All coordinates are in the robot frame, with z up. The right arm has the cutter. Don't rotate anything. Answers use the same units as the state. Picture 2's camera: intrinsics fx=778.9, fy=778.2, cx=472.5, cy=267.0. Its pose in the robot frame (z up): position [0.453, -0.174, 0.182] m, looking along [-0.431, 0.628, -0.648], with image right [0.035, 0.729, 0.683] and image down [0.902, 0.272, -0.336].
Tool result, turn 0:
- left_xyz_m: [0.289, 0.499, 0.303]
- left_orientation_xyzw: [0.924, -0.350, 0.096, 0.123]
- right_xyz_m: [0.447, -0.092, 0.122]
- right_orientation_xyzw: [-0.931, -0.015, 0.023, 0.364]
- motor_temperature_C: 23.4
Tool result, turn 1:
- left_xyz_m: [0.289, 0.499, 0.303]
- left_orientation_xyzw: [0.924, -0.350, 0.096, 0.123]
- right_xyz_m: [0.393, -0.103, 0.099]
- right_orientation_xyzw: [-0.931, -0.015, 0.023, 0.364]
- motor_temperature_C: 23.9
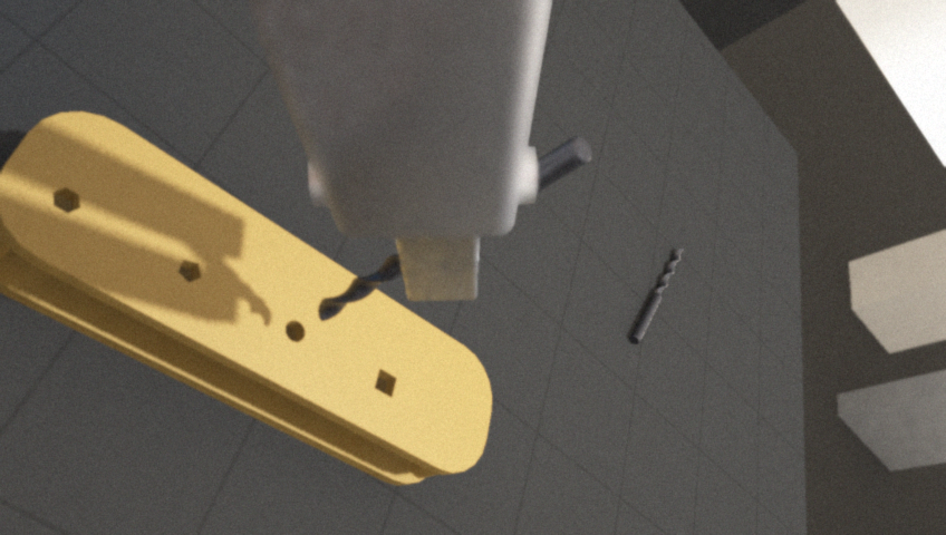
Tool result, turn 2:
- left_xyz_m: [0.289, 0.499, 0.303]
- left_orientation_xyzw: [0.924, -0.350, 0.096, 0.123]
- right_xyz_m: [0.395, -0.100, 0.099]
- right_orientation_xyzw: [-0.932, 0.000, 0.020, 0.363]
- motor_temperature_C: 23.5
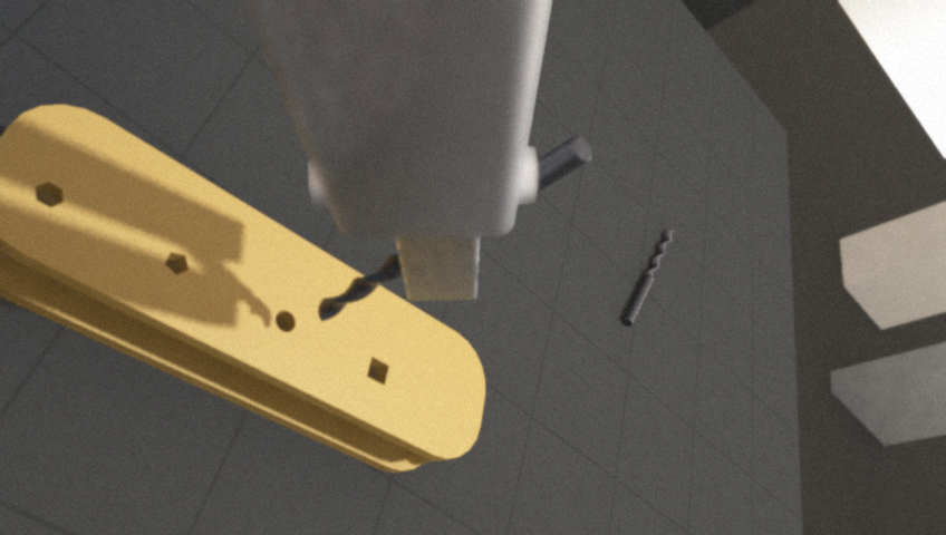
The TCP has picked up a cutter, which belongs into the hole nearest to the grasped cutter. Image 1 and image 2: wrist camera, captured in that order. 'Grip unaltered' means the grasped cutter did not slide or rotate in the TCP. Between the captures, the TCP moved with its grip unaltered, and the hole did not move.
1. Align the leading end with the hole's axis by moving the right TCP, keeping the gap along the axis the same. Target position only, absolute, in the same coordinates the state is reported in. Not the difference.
[0.393, -0.100, 0.099]
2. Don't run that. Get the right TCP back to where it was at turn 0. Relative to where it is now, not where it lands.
[0.052, 0.008, 0.023]
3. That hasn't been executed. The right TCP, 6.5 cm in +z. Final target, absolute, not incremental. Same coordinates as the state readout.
[0.395, -0.100, 0.164]
